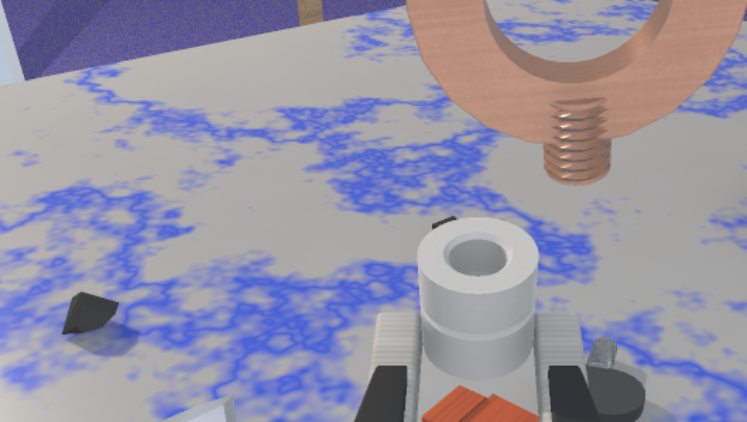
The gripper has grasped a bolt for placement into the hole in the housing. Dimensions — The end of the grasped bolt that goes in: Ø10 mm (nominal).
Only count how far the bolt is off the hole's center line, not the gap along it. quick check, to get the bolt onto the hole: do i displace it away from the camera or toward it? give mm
away from the camera, 13.9 mm
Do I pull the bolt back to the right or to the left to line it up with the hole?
left
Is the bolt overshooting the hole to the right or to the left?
right
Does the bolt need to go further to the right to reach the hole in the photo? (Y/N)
N
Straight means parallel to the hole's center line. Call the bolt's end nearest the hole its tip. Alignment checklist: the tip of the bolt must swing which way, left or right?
left
